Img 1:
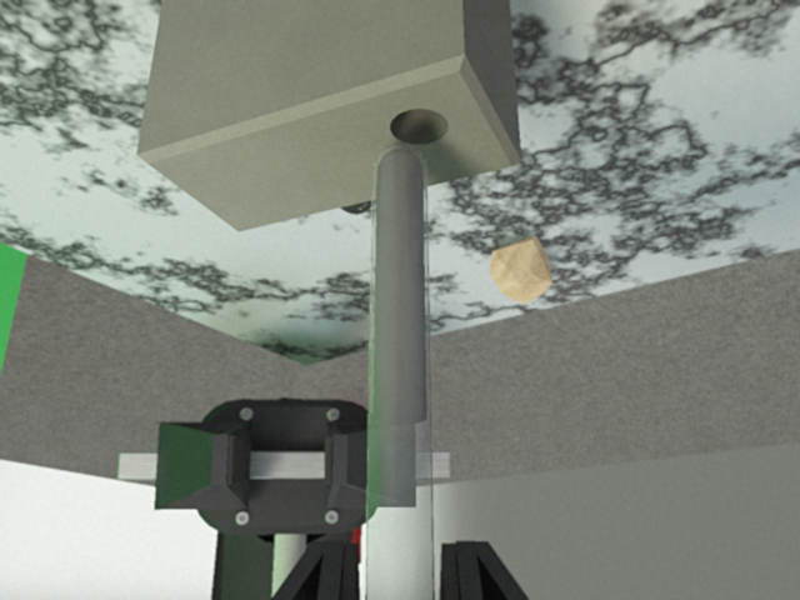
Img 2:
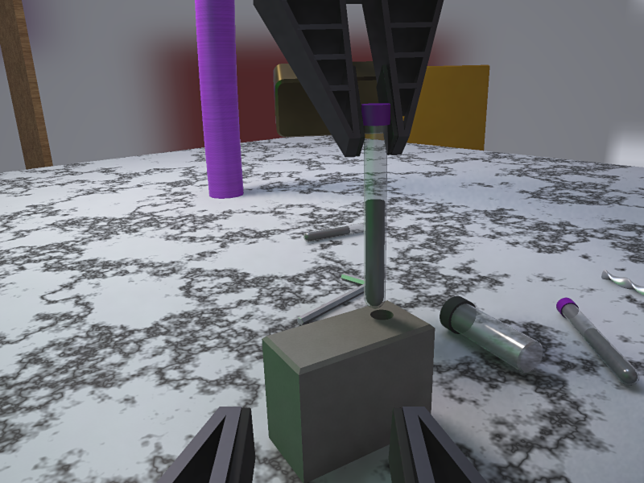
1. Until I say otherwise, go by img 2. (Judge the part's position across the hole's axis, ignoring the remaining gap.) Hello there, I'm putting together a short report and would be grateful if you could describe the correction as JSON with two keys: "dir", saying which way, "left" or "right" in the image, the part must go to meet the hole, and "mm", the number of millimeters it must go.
{"dir": "right", "mm": 2.9}
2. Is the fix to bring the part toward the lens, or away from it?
Away from the lens, 1.1 mm.
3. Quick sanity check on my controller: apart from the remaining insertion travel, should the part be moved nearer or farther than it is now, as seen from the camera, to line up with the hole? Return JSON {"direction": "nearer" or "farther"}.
{"direction": "farther"}
